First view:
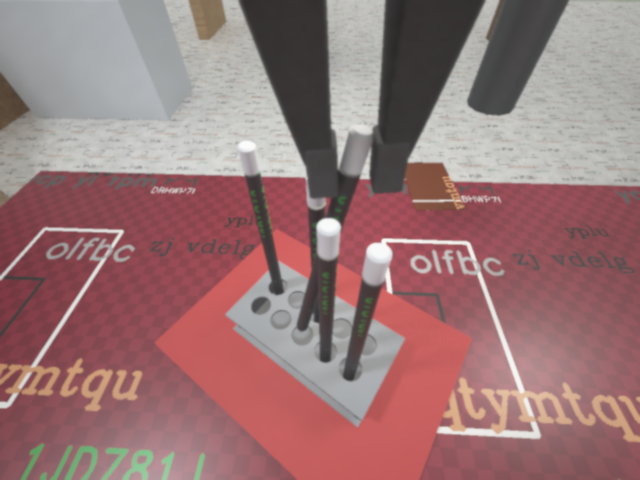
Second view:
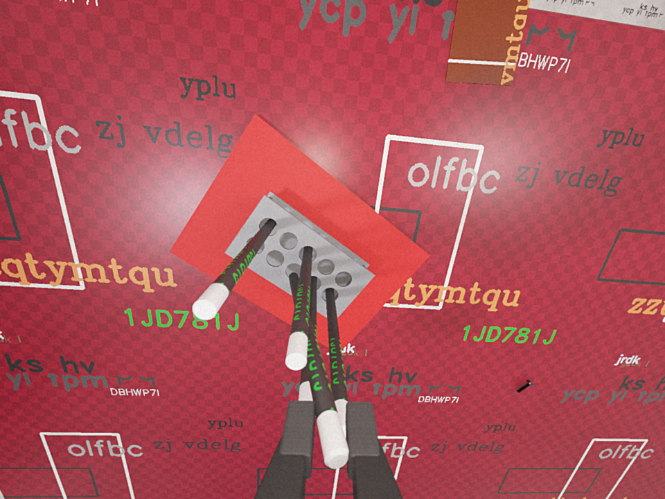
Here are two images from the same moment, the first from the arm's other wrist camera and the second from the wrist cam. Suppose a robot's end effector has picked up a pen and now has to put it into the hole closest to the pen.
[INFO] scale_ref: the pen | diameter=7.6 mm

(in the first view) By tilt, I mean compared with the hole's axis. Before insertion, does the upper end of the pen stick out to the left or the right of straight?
right
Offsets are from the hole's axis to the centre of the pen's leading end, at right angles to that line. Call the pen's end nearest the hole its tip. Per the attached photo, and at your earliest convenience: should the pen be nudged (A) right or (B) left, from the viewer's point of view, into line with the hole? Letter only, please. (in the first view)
A
